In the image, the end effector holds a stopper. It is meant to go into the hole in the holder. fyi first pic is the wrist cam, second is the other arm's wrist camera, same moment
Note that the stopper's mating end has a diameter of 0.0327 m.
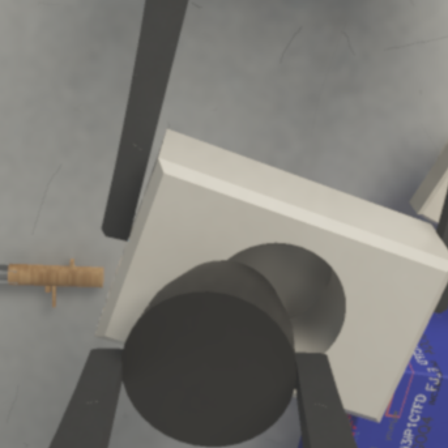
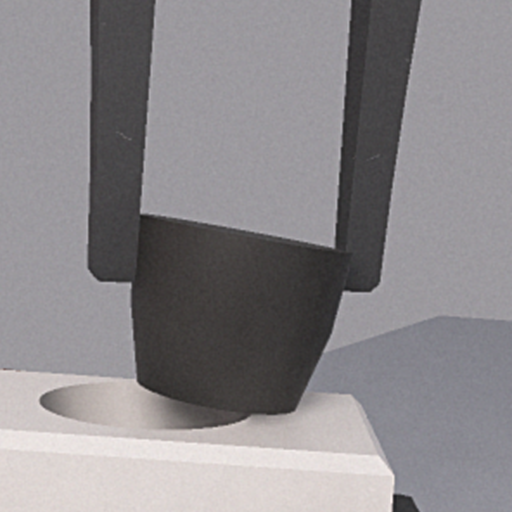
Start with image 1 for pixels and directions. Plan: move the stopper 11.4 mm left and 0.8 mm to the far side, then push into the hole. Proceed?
No. That move goes the wrong way. Swing the stopper's tail end 6° right, pivoting on its leading end. Shift the stopper 11.4 mm right and 0.8 mm to the far side. Then push it straight in.
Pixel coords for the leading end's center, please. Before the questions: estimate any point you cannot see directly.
(224, 313)
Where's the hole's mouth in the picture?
(274, 310)
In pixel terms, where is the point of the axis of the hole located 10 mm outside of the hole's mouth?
(276, 330)
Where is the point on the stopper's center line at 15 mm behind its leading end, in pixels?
(215, 344)
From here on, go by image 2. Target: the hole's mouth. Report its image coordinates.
(146, 403)
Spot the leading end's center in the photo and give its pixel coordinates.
(216, 393)
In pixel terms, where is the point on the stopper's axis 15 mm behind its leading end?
(233, 302)
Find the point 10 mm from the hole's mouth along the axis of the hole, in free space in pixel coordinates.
(150, 341)
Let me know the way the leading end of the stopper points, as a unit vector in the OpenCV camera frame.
[-0.18, 0.98, 0.08]
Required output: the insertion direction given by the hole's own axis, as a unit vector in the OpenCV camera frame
[-0.08, 0.99, 0.12]
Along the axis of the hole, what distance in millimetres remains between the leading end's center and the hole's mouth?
1.6 mm
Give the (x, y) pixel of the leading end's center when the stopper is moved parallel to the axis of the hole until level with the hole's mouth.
(216, 403)
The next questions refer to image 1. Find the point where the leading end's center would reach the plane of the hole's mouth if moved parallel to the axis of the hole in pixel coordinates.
(224, 310)
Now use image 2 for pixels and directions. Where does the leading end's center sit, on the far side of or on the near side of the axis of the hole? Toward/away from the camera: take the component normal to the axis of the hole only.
Far side
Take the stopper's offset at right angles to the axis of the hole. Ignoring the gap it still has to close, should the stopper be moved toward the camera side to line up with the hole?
Yes
